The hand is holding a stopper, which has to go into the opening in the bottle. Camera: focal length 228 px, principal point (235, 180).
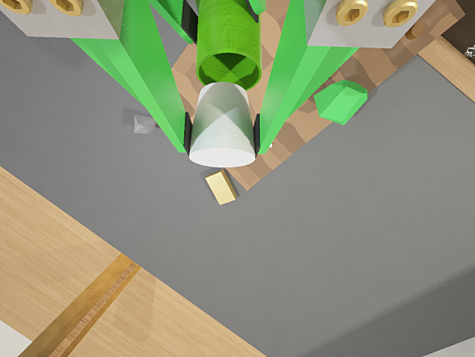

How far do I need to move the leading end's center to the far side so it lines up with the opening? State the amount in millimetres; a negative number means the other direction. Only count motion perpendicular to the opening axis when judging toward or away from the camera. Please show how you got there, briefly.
Leading end at (223, 96), opening at (229, 75)
Gap along the axis ≈ 9.3 mm
Pushed straight in, it lands at (223, 82)
Its miss has a component of 7.1 px to the far side
Scale that way ≈ 1.11 px/mm
Offset = 7.1 / 1.11 = 6.4 mm
=> -6.4
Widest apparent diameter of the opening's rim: 61 px
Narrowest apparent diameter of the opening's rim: 40 px
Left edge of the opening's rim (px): (198, 74)
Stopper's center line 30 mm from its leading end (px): (222, 145)
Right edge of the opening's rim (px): (259, 76)
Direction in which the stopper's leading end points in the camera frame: [0.01, -0.98, 0.20]
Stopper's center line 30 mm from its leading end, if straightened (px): (222, 145)
